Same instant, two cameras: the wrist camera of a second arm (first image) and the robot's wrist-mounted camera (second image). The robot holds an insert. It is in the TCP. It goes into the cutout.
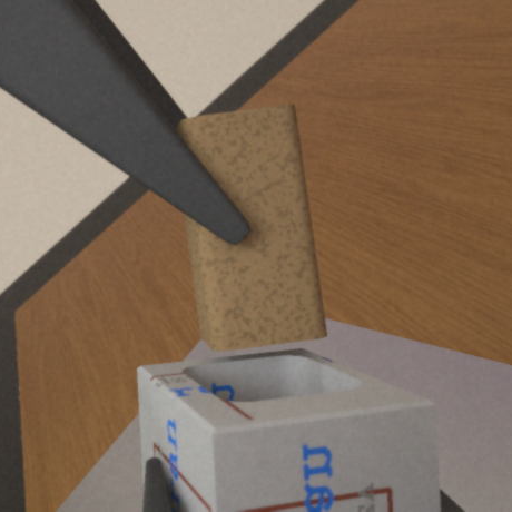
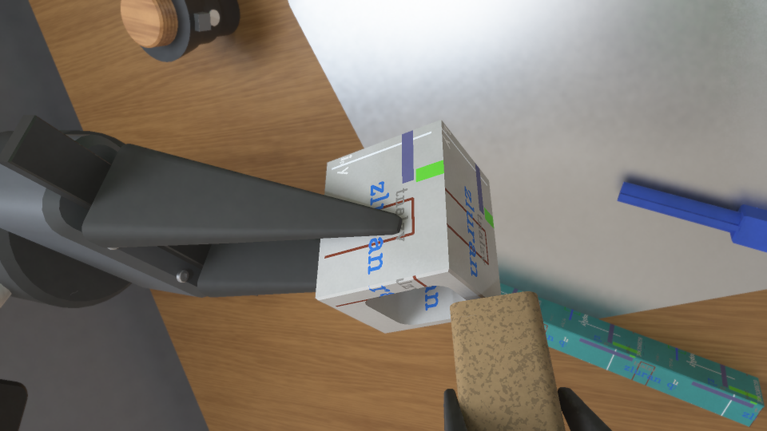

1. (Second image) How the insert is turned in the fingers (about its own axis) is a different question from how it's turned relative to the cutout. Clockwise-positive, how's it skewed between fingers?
-19°
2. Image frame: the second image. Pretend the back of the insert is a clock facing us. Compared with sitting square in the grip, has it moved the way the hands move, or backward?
It has moved backward, 19°.
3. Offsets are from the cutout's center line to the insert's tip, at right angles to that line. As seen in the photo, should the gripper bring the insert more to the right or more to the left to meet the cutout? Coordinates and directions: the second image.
It should bring it more to the left.
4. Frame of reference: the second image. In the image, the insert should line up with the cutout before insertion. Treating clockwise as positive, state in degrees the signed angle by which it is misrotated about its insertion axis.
+13°
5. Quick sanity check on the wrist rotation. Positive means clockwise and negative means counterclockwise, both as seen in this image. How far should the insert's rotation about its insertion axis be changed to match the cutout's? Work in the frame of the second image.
-13°
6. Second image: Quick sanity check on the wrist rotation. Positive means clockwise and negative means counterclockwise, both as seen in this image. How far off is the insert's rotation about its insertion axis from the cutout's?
13°
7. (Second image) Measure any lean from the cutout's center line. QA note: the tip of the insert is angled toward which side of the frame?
Left
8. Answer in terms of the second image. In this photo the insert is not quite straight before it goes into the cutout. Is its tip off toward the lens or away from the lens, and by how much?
Away from the lens, 5°
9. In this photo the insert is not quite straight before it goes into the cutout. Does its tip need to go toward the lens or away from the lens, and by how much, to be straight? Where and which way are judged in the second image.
Toward the lens, 5°
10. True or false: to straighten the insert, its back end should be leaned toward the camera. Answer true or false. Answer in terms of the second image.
false
